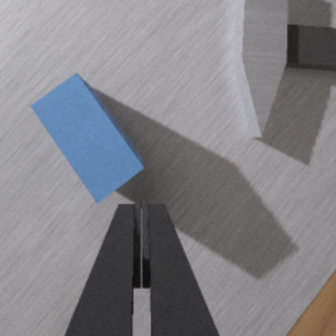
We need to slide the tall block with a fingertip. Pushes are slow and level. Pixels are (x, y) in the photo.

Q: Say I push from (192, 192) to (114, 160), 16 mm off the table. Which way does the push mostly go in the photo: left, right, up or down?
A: left

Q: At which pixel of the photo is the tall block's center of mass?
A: (93, 136)

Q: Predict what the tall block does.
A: It slides, and turns clockwise by about 10° (seen from above).
